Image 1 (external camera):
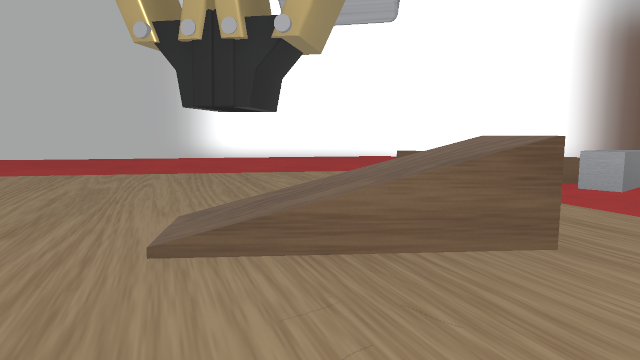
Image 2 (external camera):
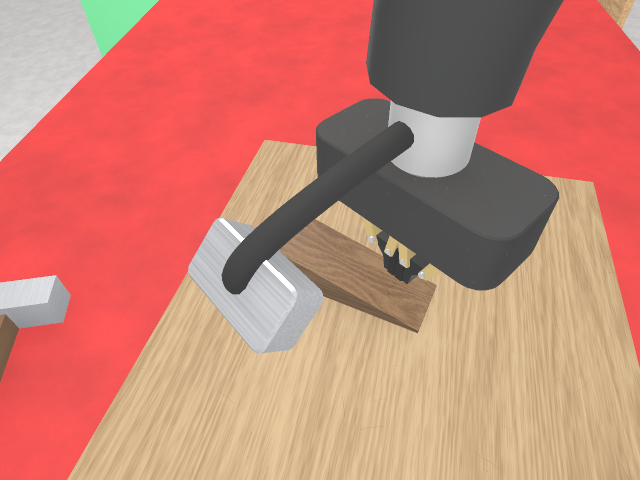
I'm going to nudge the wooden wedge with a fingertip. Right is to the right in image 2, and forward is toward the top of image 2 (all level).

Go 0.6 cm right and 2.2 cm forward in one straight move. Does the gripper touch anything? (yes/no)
no
